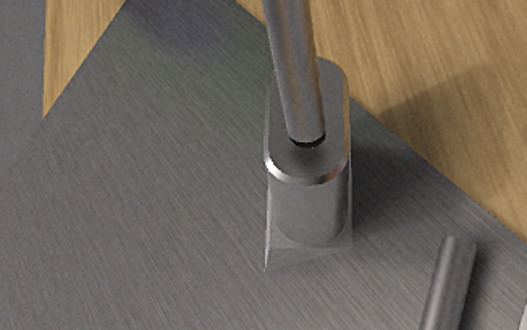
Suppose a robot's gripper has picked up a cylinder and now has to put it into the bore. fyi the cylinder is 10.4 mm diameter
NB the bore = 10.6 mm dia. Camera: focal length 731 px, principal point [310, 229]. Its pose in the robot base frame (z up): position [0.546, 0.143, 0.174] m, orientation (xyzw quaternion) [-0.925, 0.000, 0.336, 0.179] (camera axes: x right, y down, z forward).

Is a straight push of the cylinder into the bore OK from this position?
No. Swing the cylinder's tail end 4° right and 8° to the near side, pivoting on its leading end. Shift the cylinder 3 mm to the far side. Then slide it straight in.
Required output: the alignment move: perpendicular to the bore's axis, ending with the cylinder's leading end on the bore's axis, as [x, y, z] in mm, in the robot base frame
[-0.4, 3.0, 0.0]
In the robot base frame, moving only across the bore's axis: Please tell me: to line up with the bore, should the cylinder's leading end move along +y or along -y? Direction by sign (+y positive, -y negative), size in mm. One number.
3
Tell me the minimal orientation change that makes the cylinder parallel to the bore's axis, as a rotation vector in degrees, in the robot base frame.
[6, 5, -5]
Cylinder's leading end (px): [306, 127]
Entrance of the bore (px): [307, 131]
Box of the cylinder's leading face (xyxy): [287, 112, 325, 142]
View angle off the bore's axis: 32°
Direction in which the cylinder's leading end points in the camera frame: [0.10, 0.53, 0.84]
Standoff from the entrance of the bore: 7 mm
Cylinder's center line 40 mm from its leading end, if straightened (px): [299, 26]
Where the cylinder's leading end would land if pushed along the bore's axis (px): [307, 141]
